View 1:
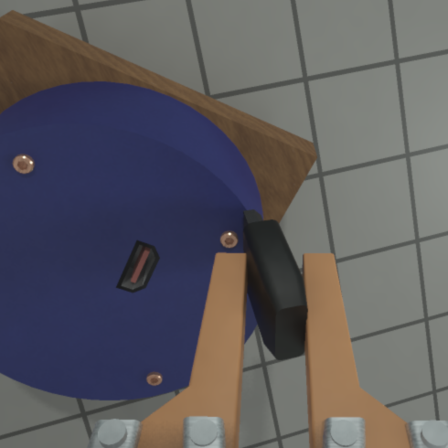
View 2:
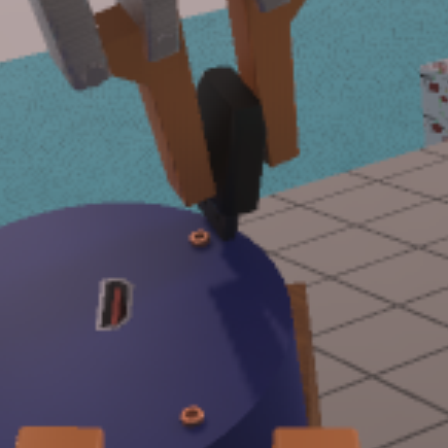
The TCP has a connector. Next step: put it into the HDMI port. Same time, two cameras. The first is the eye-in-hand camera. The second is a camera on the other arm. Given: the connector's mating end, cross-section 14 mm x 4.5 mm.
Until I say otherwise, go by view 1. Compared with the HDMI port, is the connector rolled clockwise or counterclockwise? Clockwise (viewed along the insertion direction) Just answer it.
Counterclockwise

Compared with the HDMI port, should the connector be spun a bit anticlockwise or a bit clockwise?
clockwise

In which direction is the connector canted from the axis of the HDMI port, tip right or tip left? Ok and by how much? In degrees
Left, 11.9°

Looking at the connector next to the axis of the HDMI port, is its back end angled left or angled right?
Right

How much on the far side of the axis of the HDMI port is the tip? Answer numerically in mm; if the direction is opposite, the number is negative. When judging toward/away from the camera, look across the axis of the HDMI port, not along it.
-15.6

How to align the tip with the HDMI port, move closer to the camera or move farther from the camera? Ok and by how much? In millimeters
Farther, 15.6 mm

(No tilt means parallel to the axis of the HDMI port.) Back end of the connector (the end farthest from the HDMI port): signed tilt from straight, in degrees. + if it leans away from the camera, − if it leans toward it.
4.1°
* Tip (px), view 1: (252, 230)
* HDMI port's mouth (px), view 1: (139, 268)
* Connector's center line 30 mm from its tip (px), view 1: (284, 316)
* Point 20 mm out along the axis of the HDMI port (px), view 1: (127, 320)
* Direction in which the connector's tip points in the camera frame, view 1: [-0.26, -0.58, 0.77]
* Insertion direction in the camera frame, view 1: [-0.07, -0.52, 0.85]
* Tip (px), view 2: (218, 221)
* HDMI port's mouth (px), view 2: (115, 303)
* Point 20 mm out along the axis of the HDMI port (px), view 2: (97, 229)
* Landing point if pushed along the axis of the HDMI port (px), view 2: (219, 225)
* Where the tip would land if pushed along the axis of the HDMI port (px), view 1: (252, 228)
